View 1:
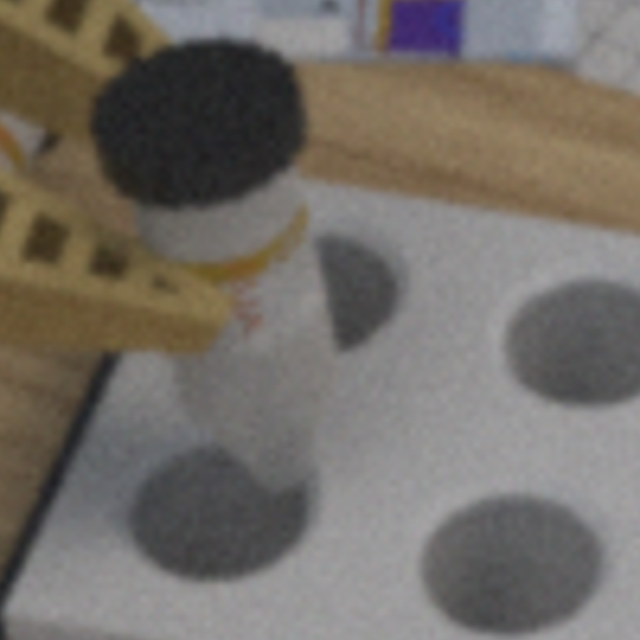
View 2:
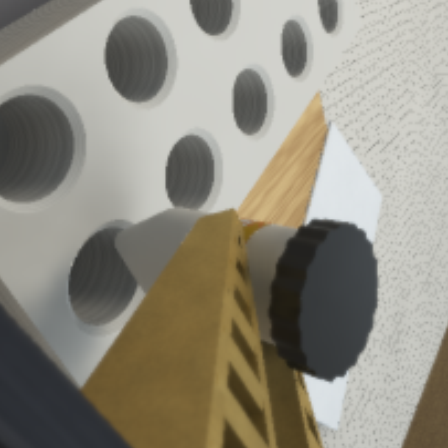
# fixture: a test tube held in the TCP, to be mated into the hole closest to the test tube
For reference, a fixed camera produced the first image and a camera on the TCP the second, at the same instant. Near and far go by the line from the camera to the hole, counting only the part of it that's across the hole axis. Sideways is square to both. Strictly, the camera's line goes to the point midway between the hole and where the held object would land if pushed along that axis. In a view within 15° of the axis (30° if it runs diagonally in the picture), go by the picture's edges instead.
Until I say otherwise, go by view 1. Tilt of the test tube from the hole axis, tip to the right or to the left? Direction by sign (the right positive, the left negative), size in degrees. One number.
5

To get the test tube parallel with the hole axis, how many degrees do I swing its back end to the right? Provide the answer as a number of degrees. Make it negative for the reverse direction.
5

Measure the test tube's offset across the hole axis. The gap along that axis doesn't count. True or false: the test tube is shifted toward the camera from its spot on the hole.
False

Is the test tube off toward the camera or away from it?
away

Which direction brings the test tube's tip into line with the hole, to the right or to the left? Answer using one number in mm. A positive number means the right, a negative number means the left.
-8.5

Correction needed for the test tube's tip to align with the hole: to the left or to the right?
Left

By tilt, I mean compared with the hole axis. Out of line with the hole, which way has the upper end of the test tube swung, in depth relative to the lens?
Away from the lens
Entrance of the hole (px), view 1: (218, 501)
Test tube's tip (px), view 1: (282, 478)
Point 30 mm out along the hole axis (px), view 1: (197, 345)
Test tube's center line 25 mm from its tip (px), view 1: (249, 337)
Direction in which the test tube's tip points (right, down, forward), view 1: [0.09, 0.80, 0.59]
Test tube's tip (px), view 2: (123, 240)
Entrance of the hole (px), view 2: (113, 276)
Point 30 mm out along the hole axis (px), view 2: (208, 299)
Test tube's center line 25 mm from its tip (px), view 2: (190, 258)
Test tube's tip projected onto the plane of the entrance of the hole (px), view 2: (121, 240)
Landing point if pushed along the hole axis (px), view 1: (282, 481)

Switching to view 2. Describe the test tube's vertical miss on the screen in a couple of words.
Too far up
